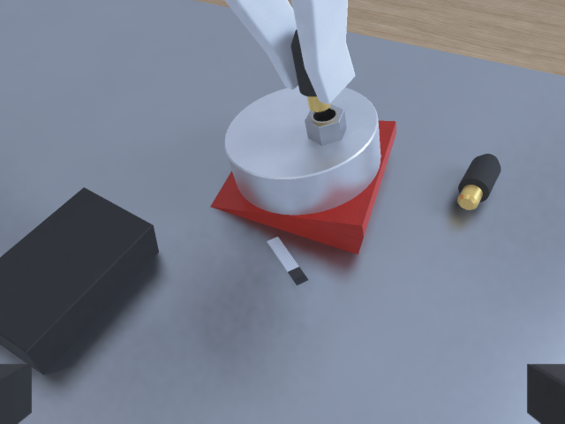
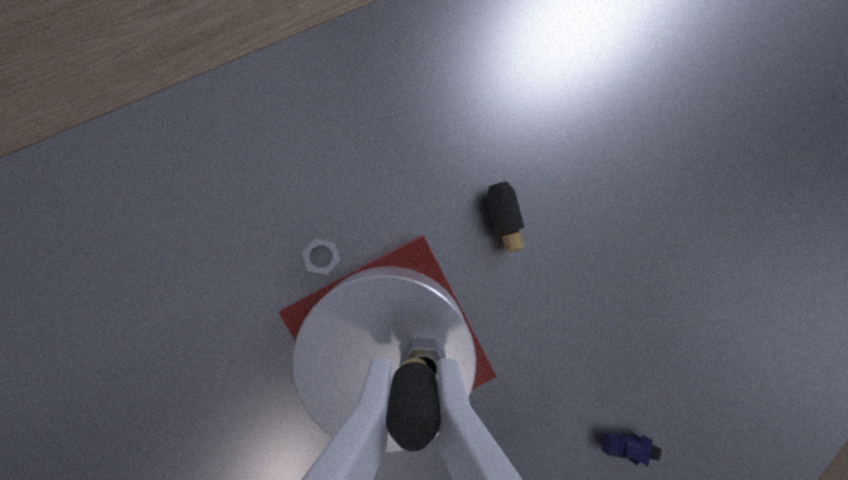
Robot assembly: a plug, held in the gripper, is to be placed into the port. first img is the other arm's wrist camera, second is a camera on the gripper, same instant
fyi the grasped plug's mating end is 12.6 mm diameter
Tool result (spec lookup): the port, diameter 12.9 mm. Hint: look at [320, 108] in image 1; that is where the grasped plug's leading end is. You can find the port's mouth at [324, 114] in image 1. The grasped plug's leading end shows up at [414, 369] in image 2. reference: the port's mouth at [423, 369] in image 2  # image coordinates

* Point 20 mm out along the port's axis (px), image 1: [319, 84]
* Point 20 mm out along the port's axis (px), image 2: [424, 391]
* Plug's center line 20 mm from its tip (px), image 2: [414, 391]
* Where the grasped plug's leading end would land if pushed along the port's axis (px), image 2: [414, 366]
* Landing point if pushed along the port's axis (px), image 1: [320, 111]
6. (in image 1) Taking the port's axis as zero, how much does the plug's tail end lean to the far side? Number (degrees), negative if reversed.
0
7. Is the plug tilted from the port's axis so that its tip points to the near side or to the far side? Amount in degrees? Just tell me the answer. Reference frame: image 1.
0 degrees
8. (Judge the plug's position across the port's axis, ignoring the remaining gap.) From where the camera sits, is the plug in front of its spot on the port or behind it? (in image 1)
behind
